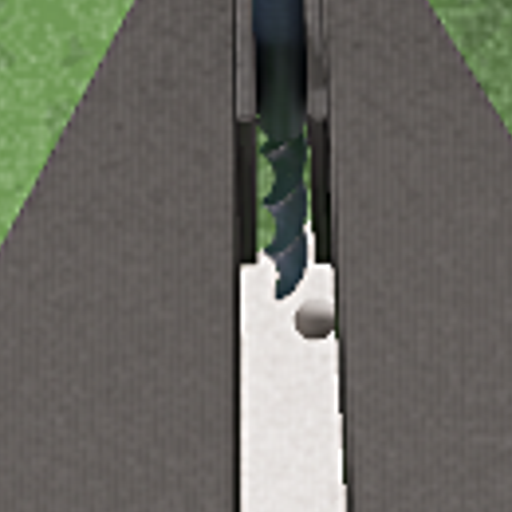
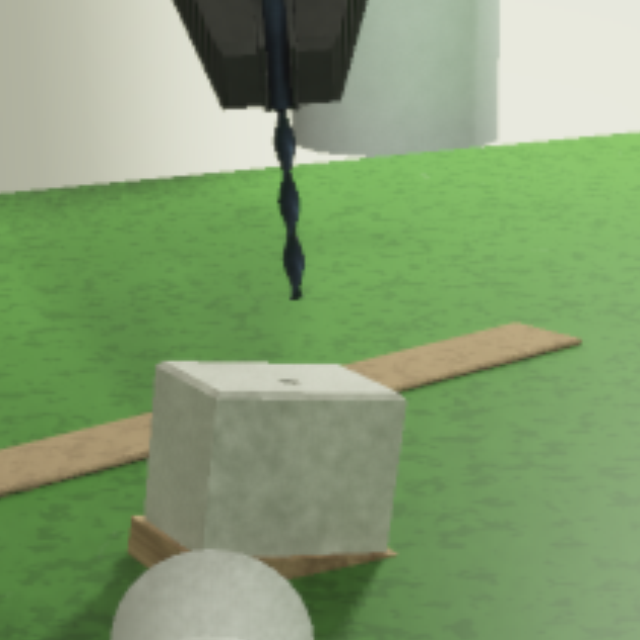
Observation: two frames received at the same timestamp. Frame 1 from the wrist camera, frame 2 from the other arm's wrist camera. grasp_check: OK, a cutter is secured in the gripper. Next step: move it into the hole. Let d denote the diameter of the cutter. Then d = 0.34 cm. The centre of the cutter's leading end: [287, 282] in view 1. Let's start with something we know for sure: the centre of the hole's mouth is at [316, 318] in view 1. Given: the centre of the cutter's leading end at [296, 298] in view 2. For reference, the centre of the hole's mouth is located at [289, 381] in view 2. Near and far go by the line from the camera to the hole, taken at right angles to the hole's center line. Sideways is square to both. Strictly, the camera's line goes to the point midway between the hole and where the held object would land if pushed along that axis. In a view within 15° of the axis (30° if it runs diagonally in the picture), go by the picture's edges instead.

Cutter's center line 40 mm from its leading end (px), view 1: [279, 27]
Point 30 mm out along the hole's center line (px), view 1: [233, 155]
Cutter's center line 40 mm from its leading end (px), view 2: [274, 12]
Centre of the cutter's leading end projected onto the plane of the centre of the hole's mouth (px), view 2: [287, 379]
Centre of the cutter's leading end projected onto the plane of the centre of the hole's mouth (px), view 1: [319, 343]
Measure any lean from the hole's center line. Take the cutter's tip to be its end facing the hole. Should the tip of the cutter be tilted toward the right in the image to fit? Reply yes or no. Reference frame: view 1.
yes
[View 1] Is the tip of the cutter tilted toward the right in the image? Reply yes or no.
no
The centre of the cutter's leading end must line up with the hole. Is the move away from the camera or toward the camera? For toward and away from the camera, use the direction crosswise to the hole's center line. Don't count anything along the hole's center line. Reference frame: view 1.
Away
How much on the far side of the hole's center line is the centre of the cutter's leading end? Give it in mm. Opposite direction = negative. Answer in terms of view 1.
-2
